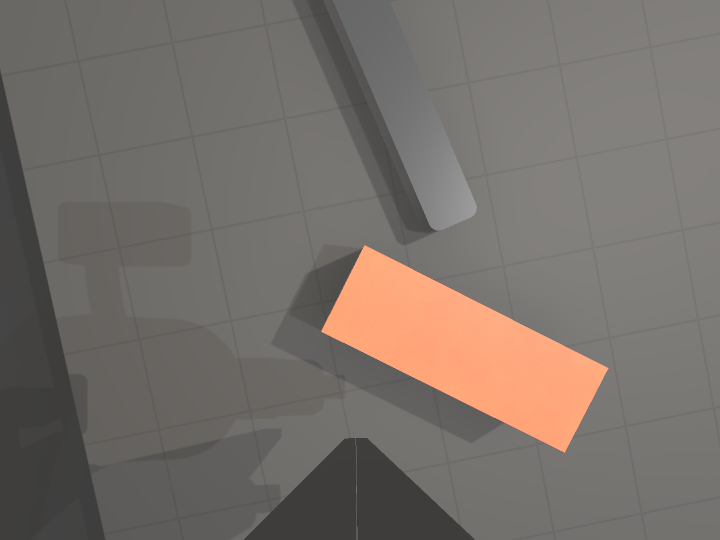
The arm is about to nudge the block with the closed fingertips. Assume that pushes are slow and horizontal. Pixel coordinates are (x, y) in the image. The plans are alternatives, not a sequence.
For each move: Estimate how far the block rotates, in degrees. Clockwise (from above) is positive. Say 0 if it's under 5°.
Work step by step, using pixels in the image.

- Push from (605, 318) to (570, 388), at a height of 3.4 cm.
Center of mass: (452, 339)
Looking along the push, its line passes 5.9 cm left of the center of mass.
Pushing on the left turns it clockwise.
Answer: 15

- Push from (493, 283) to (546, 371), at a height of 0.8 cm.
Center of mass: (452, 339)
Looking along the push, its line passes 3.7 cm left of the center of mass.
Pushing on the left turns it clockwise.
Answer: 19

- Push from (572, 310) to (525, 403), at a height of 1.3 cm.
Center of mass: (452, 339)
Looking along the push, its line passes 5.4 cm left of the center of mass.
Pushing on the left turns it clockwise.
Answer: 34
